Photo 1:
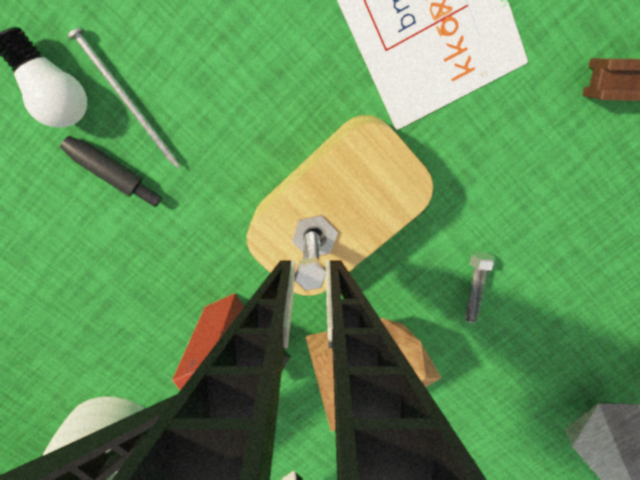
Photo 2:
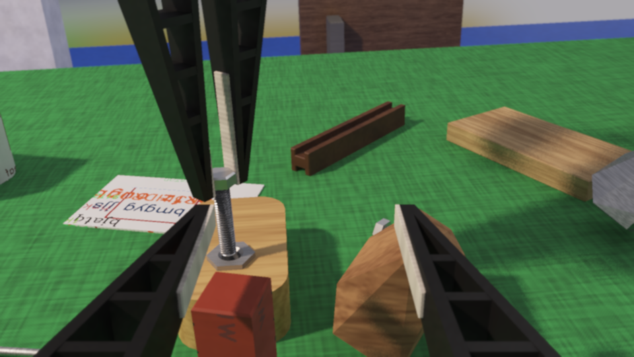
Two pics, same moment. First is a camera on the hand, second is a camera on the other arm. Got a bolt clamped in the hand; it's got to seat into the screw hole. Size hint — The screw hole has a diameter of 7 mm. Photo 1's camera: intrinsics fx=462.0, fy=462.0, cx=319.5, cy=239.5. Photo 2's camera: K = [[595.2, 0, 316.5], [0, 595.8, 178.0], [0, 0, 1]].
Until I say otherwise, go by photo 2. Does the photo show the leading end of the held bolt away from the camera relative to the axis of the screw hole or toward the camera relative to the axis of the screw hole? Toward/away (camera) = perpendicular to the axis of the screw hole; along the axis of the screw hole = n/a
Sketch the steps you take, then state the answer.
Photo 2: tip at (228, 252), screw hole at (230, 253)
Photo 1: tip at (312, 239), screw hole at (314, 237)
Let g be the gap along the axis, d the offset away from photo 2's camera, and s the offset to the right in photo 2
s ≈ -0.7 mm
In photo 2 it looks 0.6 mm out along the axis: 0.84 g + 0.54 d = 0.6
In photo 1 it looks 0.6 mm out along the axis: 0.38 g - 0.73 d + 0.57 s = 0.6
Solving: g = 1.2 mm, d = -0.7 mm
Final answer: toward
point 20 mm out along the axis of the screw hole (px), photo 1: (314, 259)
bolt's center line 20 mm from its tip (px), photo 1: (311, 261)
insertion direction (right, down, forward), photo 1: [0.00, -0.38, 0.92]
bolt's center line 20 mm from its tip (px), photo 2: (223, 203)
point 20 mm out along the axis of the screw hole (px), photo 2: (225, 205)
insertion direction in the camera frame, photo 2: [0.03, 0.90, 0.44]
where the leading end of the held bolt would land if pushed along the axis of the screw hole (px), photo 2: (228, 255)
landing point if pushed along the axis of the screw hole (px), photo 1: (312, 237)
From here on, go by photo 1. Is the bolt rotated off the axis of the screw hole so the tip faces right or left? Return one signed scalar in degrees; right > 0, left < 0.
0
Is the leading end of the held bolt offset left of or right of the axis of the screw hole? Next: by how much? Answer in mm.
1.1 mm left
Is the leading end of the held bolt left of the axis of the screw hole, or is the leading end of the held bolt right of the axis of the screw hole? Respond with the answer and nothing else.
left
